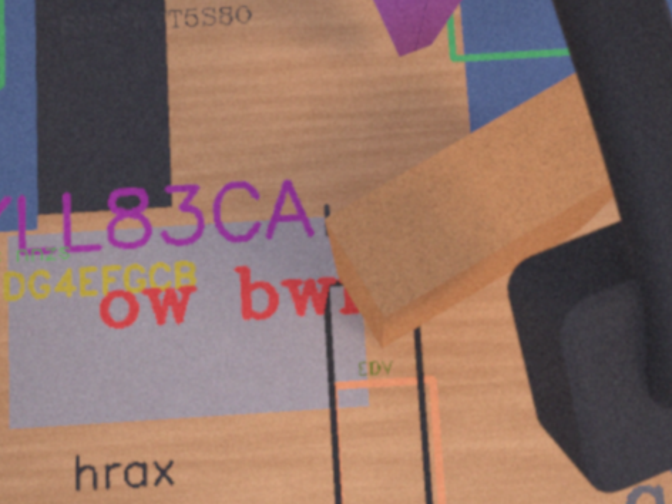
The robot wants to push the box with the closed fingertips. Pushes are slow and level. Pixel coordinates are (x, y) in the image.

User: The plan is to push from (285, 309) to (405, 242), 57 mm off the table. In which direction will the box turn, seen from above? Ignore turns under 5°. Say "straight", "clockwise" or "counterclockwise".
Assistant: straight
